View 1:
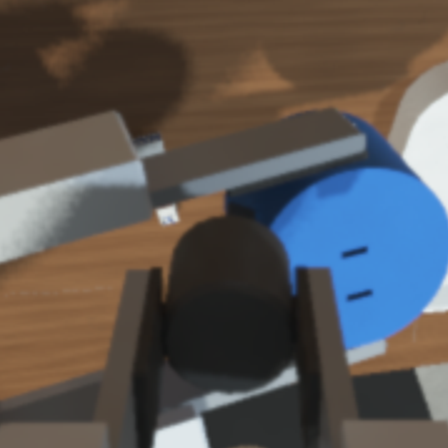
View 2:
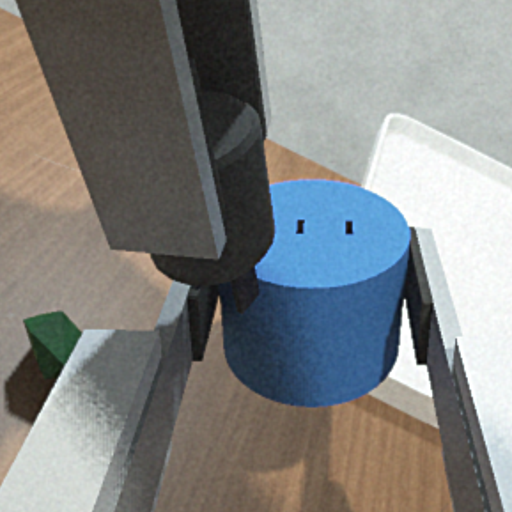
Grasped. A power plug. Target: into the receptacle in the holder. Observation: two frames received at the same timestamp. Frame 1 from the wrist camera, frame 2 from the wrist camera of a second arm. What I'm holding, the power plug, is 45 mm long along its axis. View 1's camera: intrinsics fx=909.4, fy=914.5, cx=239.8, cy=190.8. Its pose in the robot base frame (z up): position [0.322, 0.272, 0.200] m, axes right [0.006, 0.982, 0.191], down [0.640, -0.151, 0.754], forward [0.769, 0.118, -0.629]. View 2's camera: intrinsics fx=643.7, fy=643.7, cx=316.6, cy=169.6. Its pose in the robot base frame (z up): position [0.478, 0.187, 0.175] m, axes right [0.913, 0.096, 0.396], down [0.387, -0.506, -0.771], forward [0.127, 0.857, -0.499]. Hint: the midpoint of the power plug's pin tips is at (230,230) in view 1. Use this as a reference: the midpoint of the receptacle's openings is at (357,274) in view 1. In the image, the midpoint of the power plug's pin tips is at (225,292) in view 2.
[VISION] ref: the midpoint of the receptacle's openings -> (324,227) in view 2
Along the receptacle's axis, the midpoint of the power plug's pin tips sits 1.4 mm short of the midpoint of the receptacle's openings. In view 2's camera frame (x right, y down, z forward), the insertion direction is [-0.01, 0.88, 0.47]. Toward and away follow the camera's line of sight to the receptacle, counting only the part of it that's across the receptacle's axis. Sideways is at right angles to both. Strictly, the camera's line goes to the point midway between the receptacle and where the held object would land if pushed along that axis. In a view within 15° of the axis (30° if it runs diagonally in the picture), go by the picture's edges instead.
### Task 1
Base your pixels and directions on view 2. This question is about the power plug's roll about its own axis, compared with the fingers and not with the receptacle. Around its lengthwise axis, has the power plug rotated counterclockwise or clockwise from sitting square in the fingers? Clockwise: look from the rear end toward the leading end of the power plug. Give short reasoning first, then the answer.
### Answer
Across its leading end, its midline runs from (216,302) to (234,282)
Square in the fingers, that would run from (221,303) to (229,281)
So it's rolled about 23° clockwise
=> clockwise

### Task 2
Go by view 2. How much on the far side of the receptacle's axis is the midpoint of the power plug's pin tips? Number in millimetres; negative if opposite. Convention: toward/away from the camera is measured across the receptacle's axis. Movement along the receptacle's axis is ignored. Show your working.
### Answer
View 2: leading end at (225,292), receptacle at (324,227)
View 1: leading end at (230,230), receptacle at (357,274)
Let g be the gap along the axis, d the offset away from view 2's camera, and s the offset to the right in view 2
s ≈ -23.9 mm
In view 2 it looks -14.7 mm out along the axis: 0.84 g + 0.55 d + 0.05 s = -14.7
In view 1 it looks -19.1 mm across the axis (right is positive): 0.96 d - 0.29 s = -19.1
Solving: g = 1.7 mm, d = -27.1 mm
=> -27.1

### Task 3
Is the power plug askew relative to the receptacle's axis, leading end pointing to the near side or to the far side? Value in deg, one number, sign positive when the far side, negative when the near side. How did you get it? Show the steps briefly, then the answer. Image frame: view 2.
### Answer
Leading end at (225,292)
10 mm back along its center line: (218,261)
If it were straight, that would be at (223,254)
The difference has a component of 5.6 px to the near side
At about 2.81 px/mm, that's 5.6 / 2.81 = 2.0 mm
Its rear end leans asin(2.0 / 10) = 12° that way, so its leading end points to the far side
=> 12

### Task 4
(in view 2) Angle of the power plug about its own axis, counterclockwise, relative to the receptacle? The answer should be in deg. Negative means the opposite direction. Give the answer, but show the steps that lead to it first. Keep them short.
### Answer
Across its leading end, its midline runs from (216,302) to (234,282)
Matched to the receptacle, that would run from (224,303) to (227,281)
So it's rolled about 32° clockwise
=> -32
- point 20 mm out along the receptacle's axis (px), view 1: (386,319)
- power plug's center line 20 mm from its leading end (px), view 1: (230,274)
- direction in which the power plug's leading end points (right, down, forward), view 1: [0.00, -0.42, 0.91]
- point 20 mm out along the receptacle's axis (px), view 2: (325,158)
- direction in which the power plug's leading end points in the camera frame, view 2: [0.06, 0.76, 0.64]
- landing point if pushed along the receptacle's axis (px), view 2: (226,297)
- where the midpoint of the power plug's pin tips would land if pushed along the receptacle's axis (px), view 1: (229,227)
